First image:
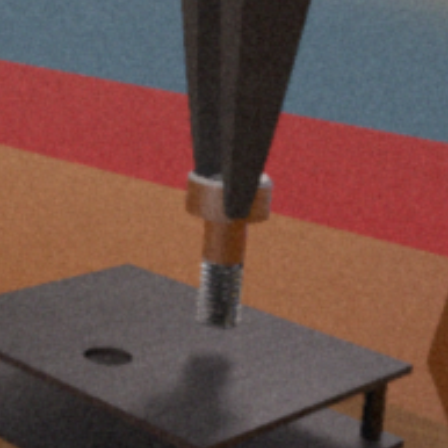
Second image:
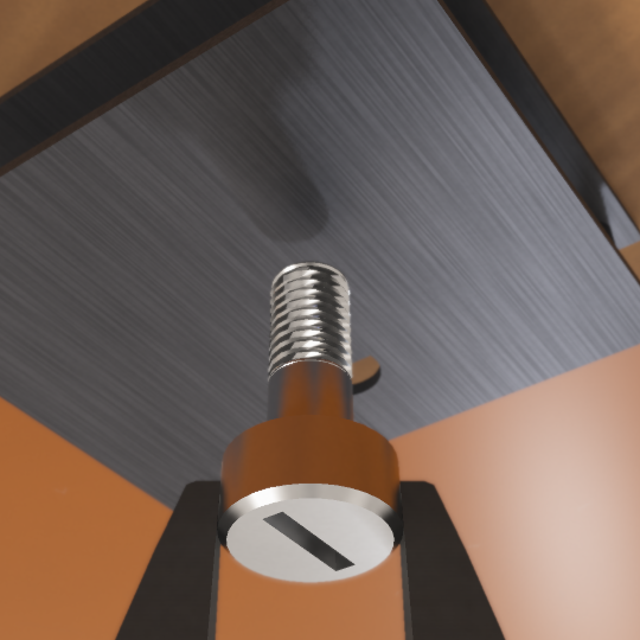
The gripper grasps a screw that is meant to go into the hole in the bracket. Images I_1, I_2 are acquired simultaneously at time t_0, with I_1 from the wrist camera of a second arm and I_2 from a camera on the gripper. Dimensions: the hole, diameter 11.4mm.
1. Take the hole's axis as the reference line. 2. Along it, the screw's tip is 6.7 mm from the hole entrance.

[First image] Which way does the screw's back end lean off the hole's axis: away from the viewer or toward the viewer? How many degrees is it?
0°

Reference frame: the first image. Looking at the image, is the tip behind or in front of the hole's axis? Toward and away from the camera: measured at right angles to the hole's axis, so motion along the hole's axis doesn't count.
Behind

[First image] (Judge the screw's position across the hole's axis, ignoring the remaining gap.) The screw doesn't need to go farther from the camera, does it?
No, it doesn't.
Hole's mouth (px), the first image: (107, 355)
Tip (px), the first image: (217, 322)
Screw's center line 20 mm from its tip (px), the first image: (224, 238)
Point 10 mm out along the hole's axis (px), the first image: (110, 313)
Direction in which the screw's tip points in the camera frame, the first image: [-0.05, 0.98, 0.18]
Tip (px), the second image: (310, 285)
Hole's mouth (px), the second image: (342, 373)
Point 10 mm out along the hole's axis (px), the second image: (344, 429)
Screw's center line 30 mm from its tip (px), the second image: (310, 497)
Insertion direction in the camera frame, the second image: [0.00, -0.71, 0.71]
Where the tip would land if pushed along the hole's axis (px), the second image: (310, 247)
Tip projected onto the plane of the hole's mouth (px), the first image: (215, 349)
